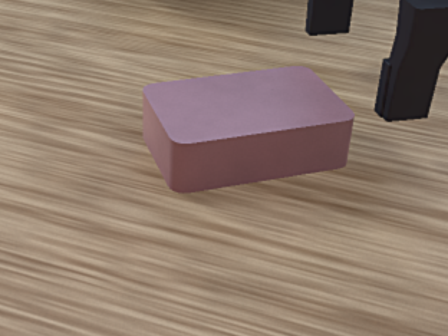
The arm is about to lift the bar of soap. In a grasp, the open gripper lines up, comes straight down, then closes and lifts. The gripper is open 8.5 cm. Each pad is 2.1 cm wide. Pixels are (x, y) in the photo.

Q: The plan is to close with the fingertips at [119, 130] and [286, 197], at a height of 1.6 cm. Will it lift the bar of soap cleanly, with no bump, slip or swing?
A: No
